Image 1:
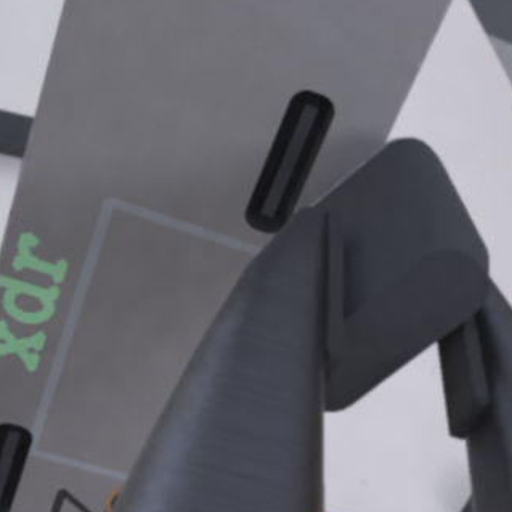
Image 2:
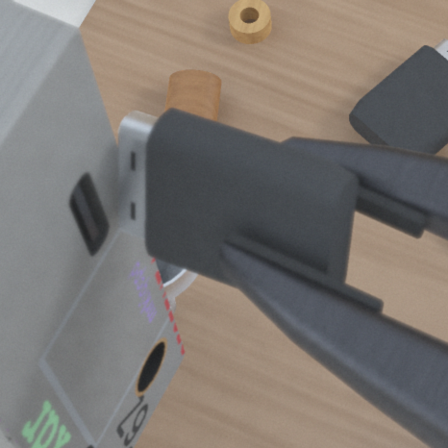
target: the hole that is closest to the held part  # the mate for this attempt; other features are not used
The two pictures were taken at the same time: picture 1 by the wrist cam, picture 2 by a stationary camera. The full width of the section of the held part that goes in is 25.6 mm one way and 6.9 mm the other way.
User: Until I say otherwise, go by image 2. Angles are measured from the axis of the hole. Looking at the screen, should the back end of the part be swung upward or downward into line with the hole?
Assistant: downward
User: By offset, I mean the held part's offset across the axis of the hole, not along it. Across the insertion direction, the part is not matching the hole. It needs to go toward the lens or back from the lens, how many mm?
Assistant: Toward the lens, 5 mm.
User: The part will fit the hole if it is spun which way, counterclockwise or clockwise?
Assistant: counterclockwise
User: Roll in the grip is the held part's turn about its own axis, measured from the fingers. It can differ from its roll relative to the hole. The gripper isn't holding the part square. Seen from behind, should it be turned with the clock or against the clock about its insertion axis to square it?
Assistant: It should be turned against the clock.
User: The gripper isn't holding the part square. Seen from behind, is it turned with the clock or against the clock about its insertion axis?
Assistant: It's turned with the clock.
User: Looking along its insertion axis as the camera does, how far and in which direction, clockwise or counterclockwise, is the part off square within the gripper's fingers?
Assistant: It's 27.7° clockwise off square in the fingers.
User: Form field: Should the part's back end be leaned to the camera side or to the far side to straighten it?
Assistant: The back end should be leaned 5.1° to the far side.
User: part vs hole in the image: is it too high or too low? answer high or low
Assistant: high
